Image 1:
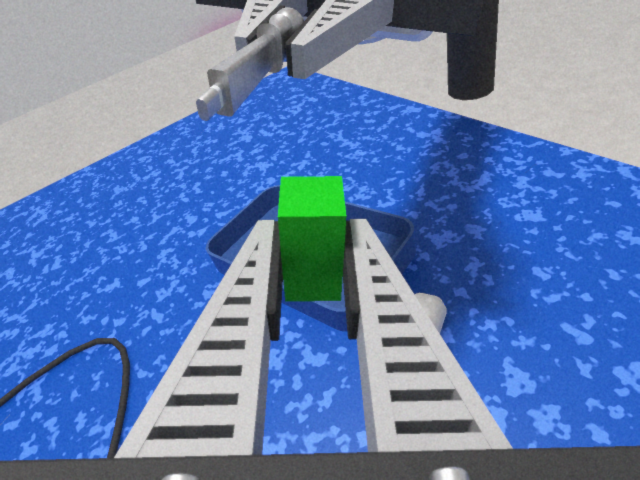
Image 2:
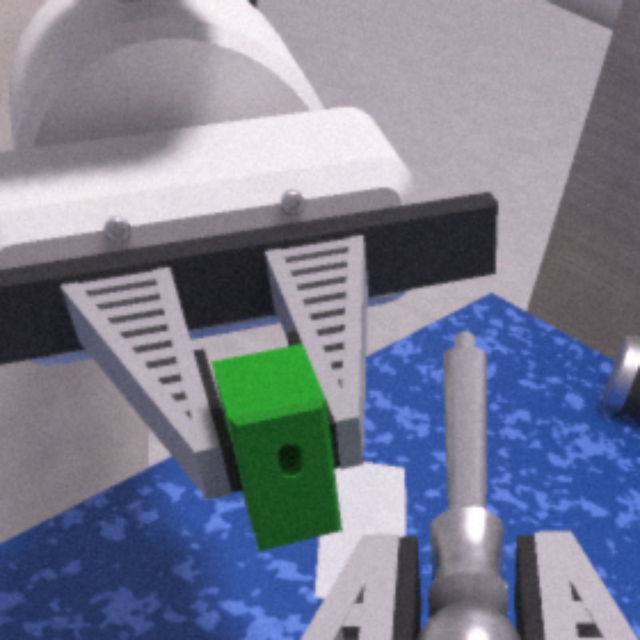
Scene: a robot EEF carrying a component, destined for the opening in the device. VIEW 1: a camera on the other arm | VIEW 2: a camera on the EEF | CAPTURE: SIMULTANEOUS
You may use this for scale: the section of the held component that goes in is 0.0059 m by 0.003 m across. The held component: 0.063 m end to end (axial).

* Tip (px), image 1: [202, 110]
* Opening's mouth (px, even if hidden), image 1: [309, 206]
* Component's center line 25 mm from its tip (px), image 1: [247, 69]
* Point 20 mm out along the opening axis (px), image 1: [309, 164]
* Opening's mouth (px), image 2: [291, 461]
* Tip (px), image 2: [465, 348]
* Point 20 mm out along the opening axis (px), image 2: [322, 548]
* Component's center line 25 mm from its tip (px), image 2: [466, 463]
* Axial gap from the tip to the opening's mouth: 10 mm
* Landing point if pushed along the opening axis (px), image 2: [441, 311]
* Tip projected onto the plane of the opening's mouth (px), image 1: [194, 130]
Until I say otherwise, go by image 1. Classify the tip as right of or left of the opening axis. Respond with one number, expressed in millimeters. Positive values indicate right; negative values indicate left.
-30
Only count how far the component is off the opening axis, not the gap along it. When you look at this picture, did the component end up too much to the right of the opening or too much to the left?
left
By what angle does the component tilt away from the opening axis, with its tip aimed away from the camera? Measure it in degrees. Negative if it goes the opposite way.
6
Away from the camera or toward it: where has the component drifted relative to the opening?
Toward it
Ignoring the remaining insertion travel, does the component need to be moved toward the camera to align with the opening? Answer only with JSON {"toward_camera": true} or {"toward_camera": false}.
{"toward_camera": false}
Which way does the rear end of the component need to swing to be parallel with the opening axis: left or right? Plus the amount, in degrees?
19 degrees left
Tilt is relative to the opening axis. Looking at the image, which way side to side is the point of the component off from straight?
Left
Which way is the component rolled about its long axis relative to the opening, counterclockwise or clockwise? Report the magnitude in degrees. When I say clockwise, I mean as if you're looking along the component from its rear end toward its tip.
1 degree counterclockwise
